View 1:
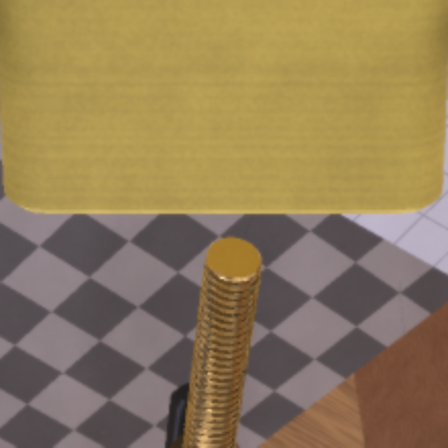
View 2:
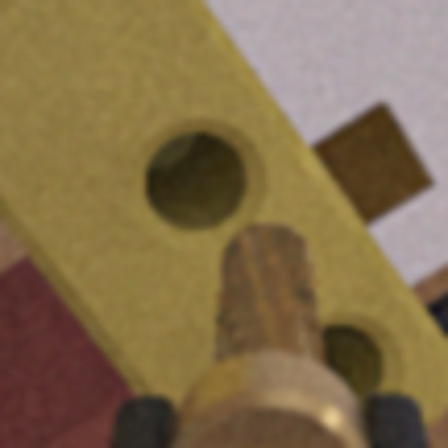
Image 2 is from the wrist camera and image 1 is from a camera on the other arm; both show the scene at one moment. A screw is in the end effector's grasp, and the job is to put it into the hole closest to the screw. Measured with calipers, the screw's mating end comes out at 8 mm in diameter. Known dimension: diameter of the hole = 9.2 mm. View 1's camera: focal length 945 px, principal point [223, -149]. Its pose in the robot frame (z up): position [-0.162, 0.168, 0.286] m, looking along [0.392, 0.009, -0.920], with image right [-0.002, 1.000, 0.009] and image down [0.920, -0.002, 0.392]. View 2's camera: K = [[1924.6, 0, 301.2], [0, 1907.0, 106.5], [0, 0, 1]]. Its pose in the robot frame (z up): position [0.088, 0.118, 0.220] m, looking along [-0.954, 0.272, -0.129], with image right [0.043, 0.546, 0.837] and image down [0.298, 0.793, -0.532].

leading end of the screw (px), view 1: [233, 257]
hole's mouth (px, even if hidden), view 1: [190, 177]
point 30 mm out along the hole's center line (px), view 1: [192, 373]
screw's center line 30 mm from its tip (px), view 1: [212, 415]
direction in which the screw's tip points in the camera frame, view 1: [0.10, -0.93, -0.35]
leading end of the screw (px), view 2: [267, 265]
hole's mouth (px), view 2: [198, 185]
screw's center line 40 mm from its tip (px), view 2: [269, 441]
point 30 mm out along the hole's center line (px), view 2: [267, 274]
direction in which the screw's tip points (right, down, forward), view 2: [-0.02, -0.20, 0.98]
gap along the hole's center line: 11.5 mm
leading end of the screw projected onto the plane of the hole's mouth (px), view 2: [241, 232]
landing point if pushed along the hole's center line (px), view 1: [234, 179]
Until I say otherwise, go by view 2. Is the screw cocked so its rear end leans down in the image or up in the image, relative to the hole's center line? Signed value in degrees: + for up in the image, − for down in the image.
-1
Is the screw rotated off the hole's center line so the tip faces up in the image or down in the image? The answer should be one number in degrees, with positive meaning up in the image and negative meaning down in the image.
+1
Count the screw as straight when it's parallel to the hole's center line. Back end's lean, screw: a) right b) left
b
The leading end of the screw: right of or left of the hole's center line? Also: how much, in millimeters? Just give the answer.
right, 3.8 mm
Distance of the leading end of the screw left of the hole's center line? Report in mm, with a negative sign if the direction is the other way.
-3.8
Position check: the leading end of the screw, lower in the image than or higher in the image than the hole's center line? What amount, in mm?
lower, 4.4 mm
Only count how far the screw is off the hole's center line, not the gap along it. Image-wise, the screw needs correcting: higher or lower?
Higher
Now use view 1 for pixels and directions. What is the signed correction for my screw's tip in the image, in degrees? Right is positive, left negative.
-6°
